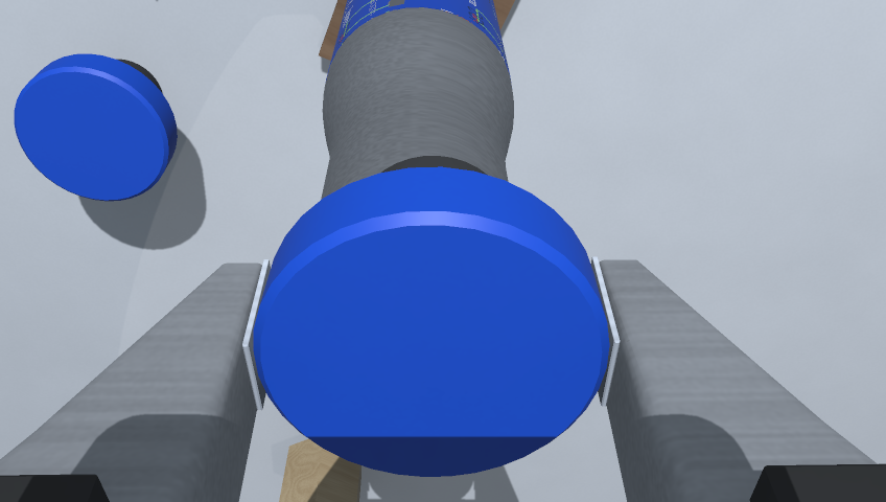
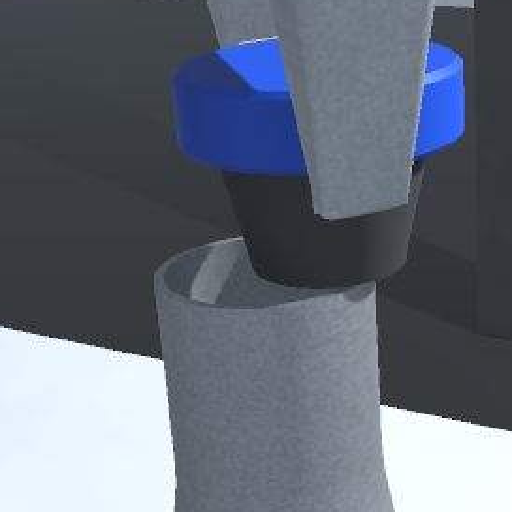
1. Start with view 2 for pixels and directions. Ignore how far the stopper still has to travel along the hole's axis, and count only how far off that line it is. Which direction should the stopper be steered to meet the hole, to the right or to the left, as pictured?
It should be steered to the left.

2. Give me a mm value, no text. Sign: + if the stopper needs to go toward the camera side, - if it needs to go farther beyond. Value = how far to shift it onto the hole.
-0.8

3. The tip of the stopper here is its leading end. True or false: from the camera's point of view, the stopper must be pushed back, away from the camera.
True
